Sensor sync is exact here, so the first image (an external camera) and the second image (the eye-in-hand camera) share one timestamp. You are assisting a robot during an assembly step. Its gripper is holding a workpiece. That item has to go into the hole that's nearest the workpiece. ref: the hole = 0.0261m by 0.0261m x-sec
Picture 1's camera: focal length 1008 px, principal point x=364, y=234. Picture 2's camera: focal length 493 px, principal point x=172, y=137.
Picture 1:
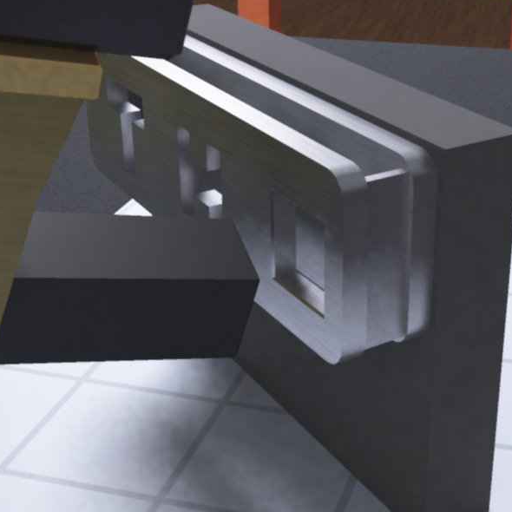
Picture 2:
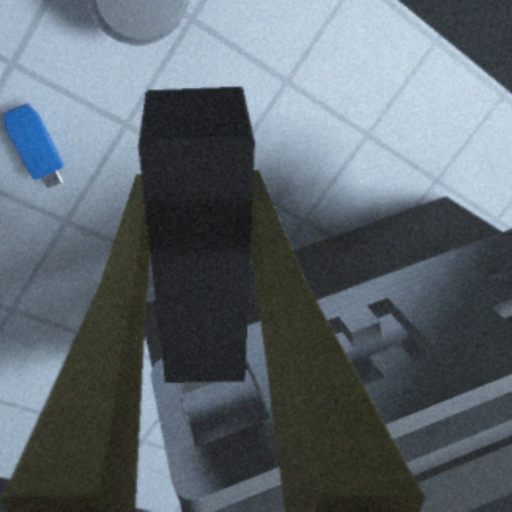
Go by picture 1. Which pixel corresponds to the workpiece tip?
x=235, y=287

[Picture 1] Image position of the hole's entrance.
x=296, y=252

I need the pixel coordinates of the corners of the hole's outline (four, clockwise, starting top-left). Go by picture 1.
x=271, y=190, x=322, y=224, x=322, y=316, x=273, y=277

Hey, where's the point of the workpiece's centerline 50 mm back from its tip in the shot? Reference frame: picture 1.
x=33, y=286

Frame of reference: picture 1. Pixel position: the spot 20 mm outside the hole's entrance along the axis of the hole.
x=228, y=270

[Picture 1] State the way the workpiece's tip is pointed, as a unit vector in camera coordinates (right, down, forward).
[0.88, 0.03, 0.47]

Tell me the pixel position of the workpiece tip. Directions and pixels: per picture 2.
x=203, y=347

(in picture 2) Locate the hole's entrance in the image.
x=220, y=397

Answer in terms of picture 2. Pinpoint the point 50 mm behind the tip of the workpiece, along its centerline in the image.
x=199, y=240

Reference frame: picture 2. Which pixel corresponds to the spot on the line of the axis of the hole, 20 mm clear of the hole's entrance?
x=207, y=355

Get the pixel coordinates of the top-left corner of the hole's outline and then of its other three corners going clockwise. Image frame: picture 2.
x=176, y=380, x=243, y=355, x=270, y=416, x=193, y=446

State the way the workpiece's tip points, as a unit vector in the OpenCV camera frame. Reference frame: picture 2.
[0.06, 0.84, 0.54]

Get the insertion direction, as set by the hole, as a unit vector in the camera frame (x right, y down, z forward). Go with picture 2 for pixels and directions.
[0.26, 0.89, 0.38]

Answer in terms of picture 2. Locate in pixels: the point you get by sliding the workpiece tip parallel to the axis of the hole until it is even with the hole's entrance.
x=215, y=385

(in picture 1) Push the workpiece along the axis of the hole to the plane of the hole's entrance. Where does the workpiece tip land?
x=297, y=270

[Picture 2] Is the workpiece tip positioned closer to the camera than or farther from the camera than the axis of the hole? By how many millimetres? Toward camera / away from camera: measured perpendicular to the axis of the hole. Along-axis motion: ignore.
farther, 5 mm

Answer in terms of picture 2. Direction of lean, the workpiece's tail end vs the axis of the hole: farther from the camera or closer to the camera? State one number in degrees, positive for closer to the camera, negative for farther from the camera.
+12

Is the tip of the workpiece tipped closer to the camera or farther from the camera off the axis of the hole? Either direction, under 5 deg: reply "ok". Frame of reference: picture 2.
farther

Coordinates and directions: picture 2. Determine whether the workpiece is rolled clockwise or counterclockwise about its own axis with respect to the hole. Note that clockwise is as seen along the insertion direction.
clockwise

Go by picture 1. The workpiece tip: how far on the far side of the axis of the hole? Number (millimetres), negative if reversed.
+2

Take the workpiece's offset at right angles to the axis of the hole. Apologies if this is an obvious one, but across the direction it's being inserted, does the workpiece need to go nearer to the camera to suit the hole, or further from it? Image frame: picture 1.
nearer
